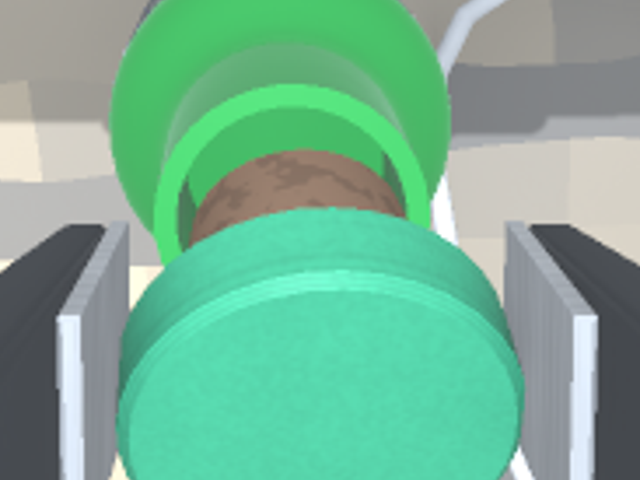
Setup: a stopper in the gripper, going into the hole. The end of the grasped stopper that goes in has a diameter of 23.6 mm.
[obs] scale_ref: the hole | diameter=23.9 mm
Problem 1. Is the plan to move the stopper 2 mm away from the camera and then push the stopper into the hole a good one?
No. Tilt the stopper's rear end 22 deg towards the camera, pivoting on its leading end. Then make that move, and slide it straight in.
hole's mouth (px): (292, 219)
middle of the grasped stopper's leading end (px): (298, 237)
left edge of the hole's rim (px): (177, 234)
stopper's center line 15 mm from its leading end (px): (312, 346)
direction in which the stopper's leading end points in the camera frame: [-0.06, -0.56, 0.83]
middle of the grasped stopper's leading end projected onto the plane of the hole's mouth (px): (293, 201)
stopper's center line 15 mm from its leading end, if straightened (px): (305, 289)
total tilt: 22 deg
